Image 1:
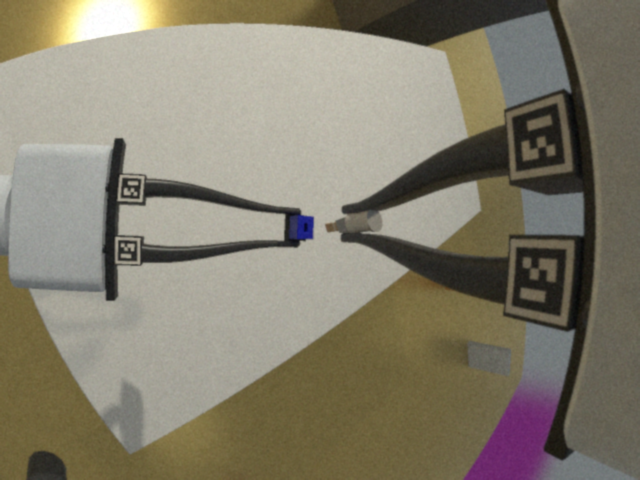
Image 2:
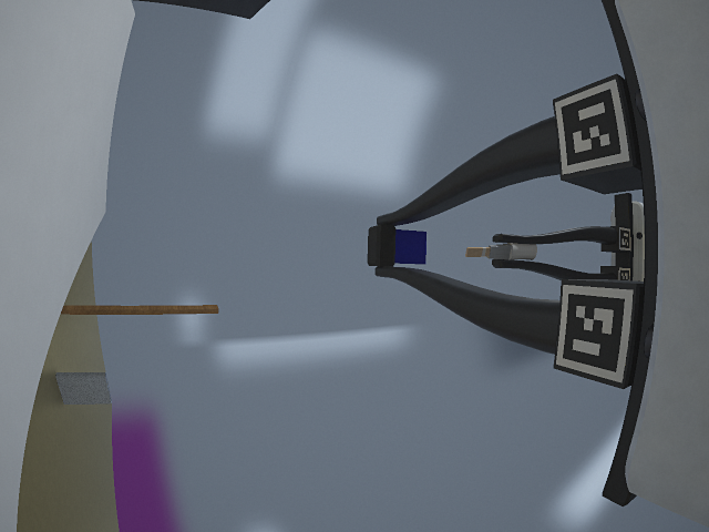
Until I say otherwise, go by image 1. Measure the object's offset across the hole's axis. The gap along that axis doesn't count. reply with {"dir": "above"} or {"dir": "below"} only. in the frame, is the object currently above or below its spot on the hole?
{"dir": "below"}
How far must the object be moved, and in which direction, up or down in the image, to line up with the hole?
0.8 mm up
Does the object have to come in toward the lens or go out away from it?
in
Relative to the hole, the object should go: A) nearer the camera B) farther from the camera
A
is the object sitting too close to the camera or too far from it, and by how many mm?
too far from the camera, 2.0 mm
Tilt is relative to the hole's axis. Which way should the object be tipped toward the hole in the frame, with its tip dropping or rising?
rising
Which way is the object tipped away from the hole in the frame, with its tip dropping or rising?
dropping
